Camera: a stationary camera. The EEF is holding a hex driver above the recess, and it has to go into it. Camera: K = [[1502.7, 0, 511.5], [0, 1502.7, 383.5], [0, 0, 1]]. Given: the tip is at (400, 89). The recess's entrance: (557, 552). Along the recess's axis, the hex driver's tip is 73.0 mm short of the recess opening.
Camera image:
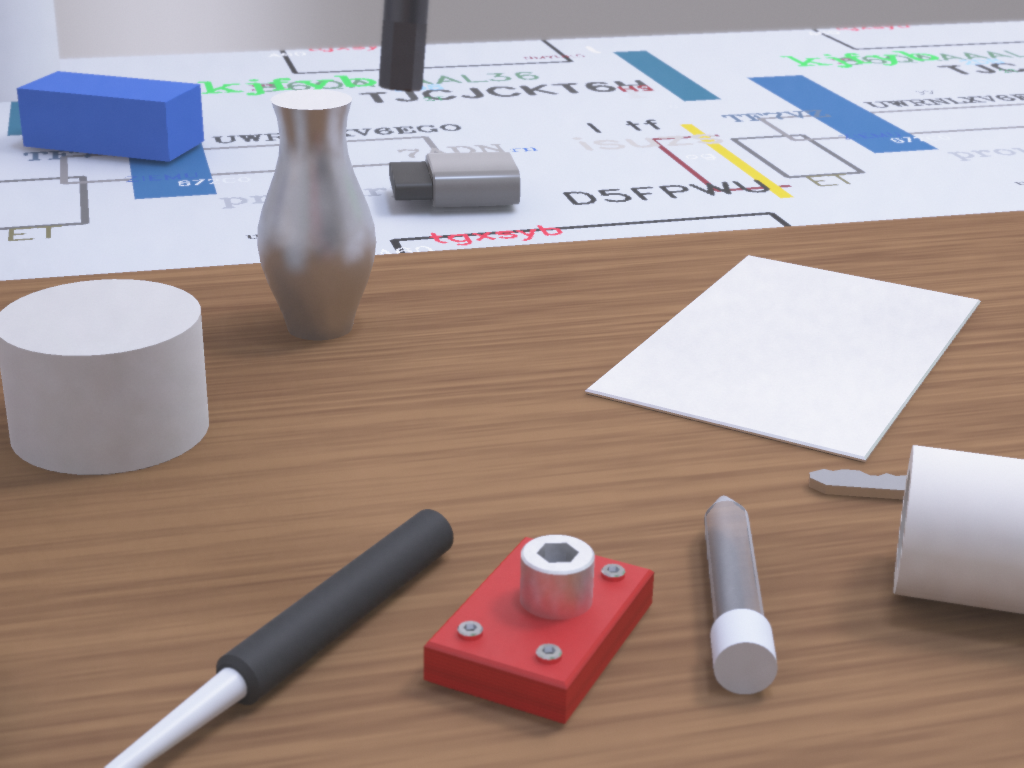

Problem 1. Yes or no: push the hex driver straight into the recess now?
No. Tilt the hex driver's back end 4° to the left and 10° toward the viewer, pivoting on its tip. Shift the hex driver 25.6 mm to the right and 13.1 mm toward the viewer. Then guide it straight in.
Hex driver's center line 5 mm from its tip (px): (402, 55)
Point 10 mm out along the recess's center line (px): (559, 499)
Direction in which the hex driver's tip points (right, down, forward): [-0.09, 0.96, 0.27]
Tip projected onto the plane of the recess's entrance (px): (405, 511)
